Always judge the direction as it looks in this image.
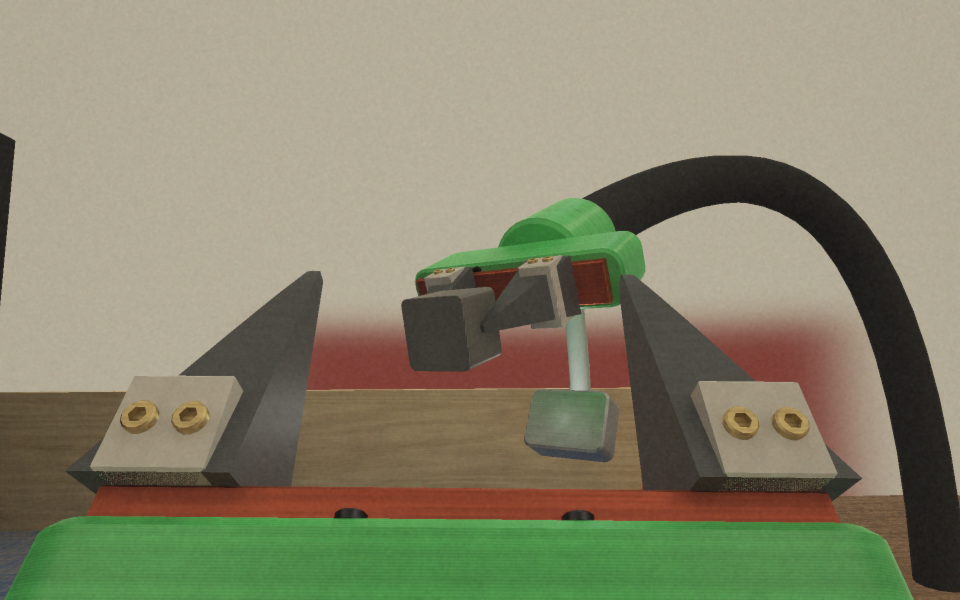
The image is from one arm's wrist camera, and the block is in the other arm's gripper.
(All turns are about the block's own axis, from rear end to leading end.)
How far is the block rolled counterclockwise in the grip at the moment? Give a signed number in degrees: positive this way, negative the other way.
0
